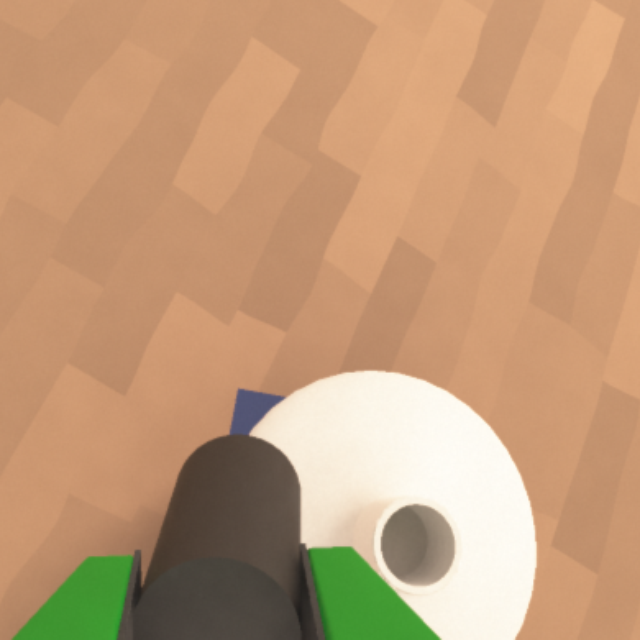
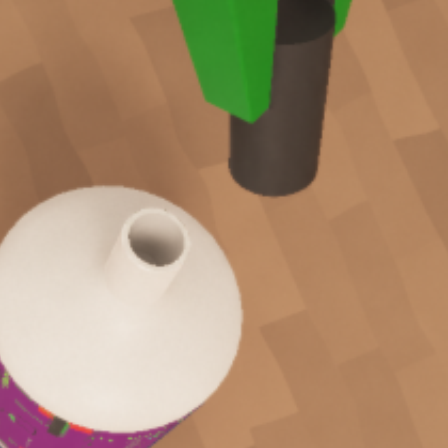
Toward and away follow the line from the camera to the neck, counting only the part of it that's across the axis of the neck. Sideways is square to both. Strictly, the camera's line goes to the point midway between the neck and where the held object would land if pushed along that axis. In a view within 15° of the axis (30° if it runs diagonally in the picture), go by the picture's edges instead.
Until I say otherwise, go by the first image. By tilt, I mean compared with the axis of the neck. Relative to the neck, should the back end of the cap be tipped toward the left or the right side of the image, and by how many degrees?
Toward the right side, 4 degrees
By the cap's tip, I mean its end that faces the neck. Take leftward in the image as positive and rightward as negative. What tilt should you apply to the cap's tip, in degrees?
4°
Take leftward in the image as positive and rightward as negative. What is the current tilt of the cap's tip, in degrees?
-4°
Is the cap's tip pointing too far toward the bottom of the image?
No
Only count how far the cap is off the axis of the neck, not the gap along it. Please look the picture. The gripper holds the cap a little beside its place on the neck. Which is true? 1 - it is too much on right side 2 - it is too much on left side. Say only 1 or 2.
2
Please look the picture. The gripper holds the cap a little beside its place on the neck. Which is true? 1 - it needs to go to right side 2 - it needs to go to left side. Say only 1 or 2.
1
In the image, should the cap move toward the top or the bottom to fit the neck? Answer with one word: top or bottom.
bottom
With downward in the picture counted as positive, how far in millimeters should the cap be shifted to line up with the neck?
+6.6 mm
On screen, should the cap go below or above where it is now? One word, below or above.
below
